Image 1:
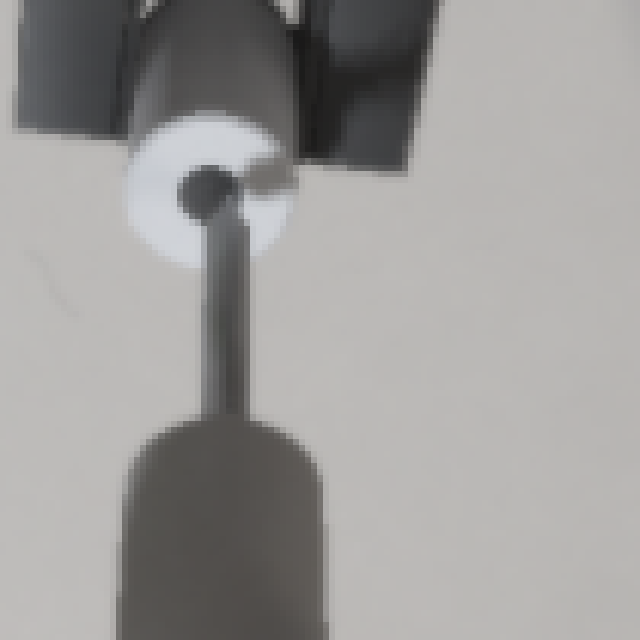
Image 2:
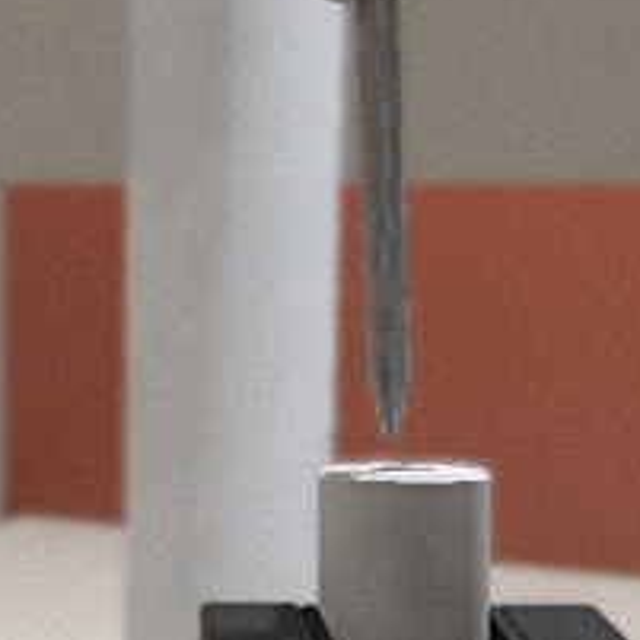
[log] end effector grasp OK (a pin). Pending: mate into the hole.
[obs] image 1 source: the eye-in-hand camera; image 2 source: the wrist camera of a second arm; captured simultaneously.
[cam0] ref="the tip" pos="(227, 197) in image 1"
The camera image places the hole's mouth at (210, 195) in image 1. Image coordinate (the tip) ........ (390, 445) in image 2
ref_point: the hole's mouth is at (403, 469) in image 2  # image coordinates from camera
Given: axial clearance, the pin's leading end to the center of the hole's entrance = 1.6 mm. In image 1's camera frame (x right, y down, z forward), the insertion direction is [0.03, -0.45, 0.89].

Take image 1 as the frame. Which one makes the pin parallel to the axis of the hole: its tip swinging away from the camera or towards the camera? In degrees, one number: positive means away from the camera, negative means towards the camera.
6
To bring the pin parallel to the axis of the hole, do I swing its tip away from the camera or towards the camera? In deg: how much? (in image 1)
Away, 6°
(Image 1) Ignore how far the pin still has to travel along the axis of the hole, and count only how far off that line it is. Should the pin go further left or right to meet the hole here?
left
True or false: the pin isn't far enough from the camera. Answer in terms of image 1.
True
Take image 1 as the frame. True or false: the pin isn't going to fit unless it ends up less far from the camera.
False
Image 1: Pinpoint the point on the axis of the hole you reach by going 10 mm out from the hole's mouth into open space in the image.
(207, 264)
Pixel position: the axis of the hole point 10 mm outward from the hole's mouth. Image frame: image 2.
(405, 317)
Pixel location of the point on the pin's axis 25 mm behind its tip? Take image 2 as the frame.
(378, 68)
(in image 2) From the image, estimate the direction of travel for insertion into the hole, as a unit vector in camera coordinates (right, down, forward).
[0.00, 1.00, 0.03]
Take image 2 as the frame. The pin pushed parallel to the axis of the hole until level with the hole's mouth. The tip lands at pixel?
(390, 470)
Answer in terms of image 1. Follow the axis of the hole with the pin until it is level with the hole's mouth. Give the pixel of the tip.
(227, 186)
